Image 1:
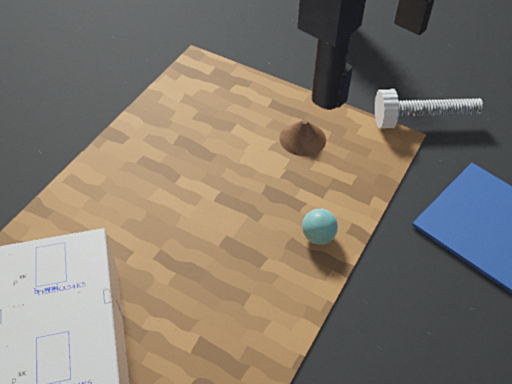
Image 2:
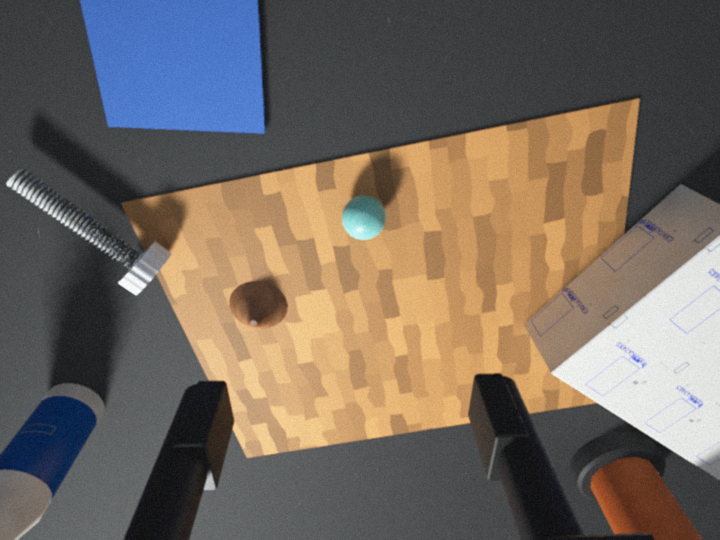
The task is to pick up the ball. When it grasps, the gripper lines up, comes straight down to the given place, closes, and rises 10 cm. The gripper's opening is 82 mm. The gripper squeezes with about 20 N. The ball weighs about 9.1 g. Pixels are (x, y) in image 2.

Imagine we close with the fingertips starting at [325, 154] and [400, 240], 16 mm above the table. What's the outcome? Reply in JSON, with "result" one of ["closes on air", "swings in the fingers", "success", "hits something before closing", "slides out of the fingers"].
{"result": "success"}
